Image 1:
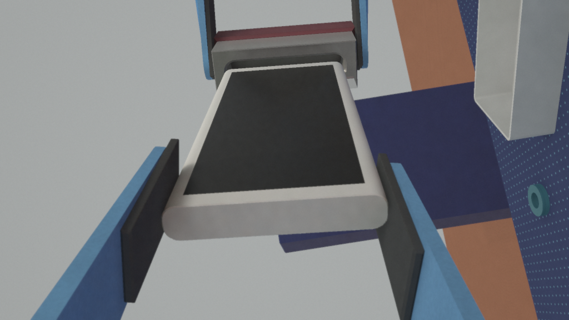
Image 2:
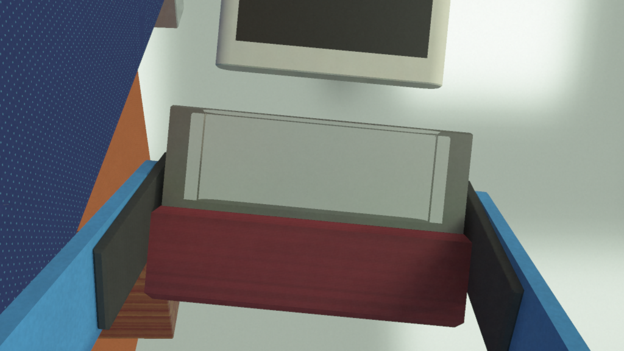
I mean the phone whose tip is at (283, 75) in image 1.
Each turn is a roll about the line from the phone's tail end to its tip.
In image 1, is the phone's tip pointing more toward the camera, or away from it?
away
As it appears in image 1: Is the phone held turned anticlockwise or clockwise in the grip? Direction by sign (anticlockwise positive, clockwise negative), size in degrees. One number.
8.6
